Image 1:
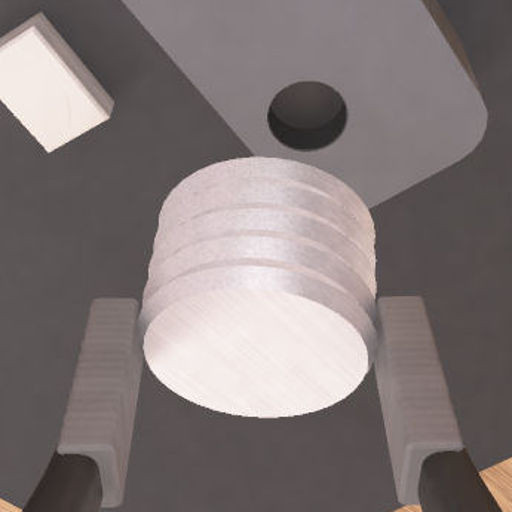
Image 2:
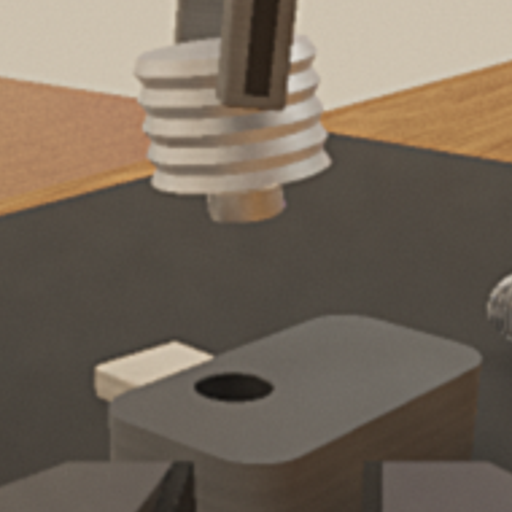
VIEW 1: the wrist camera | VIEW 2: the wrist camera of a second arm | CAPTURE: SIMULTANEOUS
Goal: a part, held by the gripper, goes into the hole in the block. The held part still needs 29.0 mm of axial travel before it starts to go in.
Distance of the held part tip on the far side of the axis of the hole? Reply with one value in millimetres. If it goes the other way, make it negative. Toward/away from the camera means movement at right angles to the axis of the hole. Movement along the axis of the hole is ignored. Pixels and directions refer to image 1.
-4
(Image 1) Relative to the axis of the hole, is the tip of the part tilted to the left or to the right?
right
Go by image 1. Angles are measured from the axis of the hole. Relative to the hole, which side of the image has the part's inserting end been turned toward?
Right
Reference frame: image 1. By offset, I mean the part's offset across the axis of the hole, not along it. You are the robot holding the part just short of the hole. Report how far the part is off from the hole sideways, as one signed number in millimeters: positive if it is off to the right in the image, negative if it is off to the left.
-6 mm
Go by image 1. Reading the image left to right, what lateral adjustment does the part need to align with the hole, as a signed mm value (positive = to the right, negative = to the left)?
+6 mm
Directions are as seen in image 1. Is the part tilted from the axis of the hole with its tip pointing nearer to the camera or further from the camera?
nearer
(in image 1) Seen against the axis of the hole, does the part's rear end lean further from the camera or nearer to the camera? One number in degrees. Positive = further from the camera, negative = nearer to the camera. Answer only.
8
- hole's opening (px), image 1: (307, 117)
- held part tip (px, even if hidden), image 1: (269, 201)
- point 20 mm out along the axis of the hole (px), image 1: (311, 184)
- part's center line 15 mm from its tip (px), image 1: (262, 281)
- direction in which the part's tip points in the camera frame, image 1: [0.08, -0.76, 0.65]
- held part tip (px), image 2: (247, 213)
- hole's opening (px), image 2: (234, 386)
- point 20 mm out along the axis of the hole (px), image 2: (235, 276)
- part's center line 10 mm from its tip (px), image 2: (239, 154)
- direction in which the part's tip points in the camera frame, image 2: [0.10, 0.91, 0.40]
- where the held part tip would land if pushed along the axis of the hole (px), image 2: (245, 372)
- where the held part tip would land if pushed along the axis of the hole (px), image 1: (270, 99)
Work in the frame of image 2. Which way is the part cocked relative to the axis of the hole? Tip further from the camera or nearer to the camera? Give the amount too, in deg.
nearer, 1°
